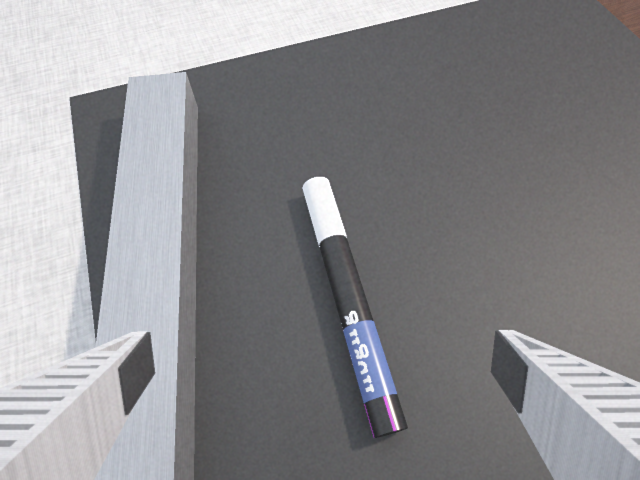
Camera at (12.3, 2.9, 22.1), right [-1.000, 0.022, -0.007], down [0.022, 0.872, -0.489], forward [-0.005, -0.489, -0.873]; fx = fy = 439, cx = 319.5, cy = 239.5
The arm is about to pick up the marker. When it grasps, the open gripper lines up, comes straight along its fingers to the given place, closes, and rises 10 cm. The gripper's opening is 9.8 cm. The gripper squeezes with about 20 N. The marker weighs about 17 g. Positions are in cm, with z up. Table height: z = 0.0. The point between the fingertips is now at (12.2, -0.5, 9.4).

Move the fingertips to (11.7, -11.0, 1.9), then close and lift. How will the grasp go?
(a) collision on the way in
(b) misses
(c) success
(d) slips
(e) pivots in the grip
d
